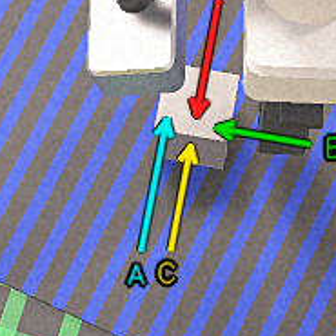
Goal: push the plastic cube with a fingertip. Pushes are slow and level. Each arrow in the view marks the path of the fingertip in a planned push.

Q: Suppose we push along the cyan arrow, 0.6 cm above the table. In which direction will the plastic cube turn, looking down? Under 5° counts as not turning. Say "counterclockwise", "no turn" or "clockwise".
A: clockwise
